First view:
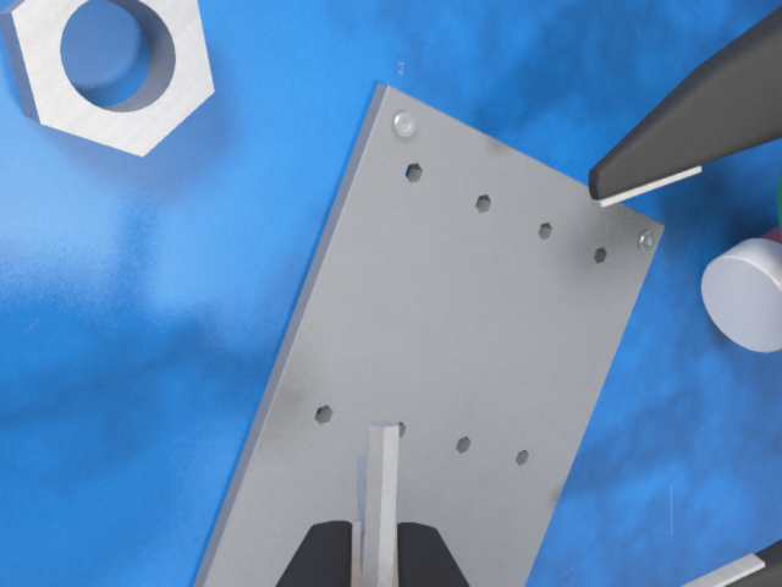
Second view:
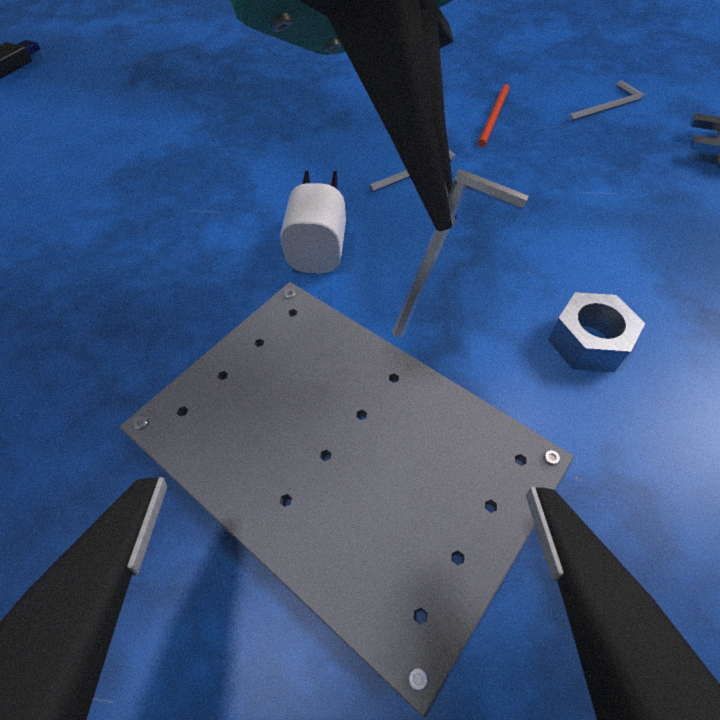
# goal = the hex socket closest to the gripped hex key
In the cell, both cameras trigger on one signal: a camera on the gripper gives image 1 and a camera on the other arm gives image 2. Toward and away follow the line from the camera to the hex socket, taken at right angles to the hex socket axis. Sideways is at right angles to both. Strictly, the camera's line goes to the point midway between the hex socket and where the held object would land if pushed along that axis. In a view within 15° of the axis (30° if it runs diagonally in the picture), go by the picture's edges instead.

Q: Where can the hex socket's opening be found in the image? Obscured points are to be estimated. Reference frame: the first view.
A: (323, 414)

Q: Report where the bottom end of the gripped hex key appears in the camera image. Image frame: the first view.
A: (366, 464)

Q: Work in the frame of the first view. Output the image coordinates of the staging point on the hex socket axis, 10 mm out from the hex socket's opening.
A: (348, 434)

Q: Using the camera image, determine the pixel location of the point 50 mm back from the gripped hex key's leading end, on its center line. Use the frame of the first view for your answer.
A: (377, 576)

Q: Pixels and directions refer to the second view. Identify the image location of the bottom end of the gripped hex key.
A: (397, 334)

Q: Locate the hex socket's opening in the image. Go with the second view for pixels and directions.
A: (393, 378)

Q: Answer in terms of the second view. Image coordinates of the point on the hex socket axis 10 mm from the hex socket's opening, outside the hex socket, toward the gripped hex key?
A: (394, 362)

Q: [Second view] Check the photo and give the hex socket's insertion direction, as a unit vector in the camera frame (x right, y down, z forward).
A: [0.03, 0.56, 0.83]

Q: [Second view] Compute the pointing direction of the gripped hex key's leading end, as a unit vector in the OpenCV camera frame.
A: [-0.31, 0.80, 0.51]

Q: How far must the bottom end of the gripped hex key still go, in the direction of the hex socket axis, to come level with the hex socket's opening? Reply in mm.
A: 22 mm

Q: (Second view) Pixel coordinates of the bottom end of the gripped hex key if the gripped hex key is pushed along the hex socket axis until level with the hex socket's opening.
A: (395, 371)

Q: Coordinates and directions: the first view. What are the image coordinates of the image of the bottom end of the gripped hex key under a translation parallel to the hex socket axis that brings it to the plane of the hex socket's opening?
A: (310, 418)

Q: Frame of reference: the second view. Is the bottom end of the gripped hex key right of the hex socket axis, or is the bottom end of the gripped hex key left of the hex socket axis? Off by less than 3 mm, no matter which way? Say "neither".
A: neither

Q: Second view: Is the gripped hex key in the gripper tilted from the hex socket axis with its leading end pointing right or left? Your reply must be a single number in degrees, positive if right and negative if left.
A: -18

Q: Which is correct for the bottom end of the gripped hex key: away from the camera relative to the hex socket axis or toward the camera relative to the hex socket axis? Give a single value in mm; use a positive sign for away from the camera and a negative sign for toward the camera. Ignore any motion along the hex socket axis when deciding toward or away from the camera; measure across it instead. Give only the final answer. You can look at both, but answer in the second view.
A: 3

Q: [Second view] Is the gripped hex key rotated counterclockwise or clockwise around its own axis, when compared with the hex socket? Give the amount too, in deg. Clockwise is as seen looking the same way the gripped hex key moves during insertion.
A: Counterclockwise, 18°

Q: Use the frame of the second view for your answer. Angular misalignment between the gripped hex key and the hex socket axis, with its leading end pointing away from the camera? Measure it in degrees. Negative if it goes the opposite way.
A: -26

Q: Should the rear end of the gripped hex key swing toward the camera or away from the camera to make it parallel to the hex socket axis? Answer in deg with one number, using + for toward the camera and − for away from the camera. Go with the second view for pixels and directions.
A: 26

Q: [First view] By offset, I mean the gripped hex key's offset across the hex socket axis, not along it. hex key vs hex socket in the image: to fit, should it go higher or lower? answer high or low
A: high

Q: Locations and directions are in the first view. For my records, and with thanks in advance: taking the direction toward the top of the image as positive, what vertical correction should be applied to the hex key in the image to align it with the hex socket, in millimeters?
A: +2 mm
